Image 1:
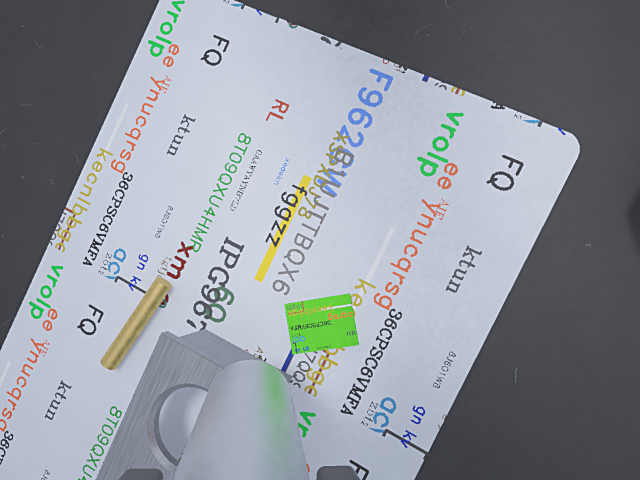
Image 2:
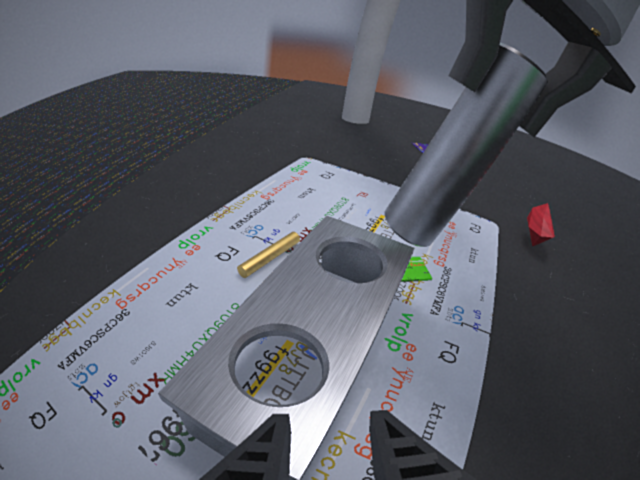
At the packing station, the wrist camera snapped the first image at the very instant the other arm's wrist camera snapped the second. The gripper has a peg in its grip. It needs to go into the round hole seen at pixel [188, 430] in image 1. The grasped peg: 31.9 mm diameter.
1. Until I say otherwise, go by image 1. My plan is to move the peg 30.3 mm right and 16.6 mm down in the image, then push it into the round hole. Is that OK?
No. That move goes the wrong way. Swing the peg's back end 19 degrees left, pivoting on its tip. Shift the peg 30.3 mm left and 16.6 mm down in the image. Then push it straight in.
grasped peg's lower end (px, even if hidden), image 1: [249, 401]
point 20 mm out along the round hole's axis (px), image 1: [163, 448]
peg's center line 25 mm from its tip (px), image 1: [247, 424]
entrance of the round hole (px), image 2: [352, 258]
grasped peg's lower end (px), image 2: [406, 229]
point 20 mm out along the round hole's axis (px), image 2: [359, 226]
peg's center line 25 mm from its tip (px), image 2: [432, 194]
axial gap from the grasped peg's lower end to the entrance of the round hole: 10.8 mm
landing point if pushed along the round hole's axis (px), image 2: [401, 244]
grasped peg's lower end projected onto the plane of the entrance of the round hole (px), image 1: [259, 393]
